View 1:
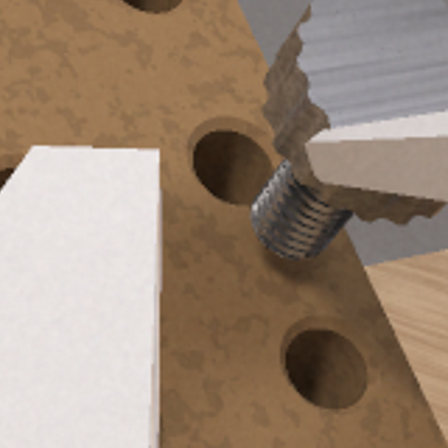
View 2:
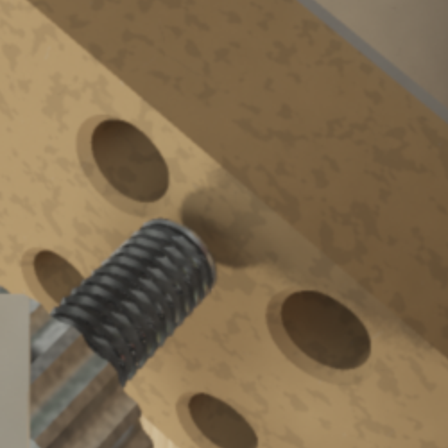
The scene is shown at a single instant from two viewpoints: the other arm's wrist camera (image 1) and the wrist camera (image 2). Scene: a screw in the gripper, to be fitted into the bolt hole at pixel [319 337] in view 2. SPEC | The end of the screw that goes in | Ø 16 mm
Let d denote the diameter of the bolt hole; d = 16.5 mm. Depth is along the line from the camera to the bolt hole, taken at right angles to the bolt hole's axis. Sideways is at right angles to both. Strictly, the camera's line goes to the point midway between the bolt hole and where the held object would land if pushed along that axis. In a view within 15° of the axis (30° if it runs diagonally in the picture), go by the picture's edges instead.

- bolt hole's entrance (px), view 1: (331, 364)
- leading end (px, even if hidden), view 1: (288, 225)
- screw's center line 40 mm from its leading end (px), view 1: (382, 106)
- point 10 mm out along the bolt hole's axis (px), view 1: (353, 340)
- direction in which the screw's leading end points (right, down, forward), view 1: [-0.42, 0.41, 0.81]
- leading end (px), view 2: (179, 256)
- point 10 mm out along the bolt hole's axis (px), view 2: (289, 376)
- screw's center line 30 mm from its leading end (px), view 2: (63, 373)
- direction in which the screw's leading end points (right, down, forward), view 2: [0.59, -0.57, 0.57]
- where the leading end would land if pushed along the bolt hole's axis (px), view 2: (200, 234)
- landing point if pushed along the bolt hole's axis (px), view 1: (275, 242)
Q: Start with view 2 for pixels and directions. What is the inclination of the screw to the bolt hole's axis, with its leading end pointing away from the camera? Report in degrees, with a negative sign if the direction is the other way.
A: 0
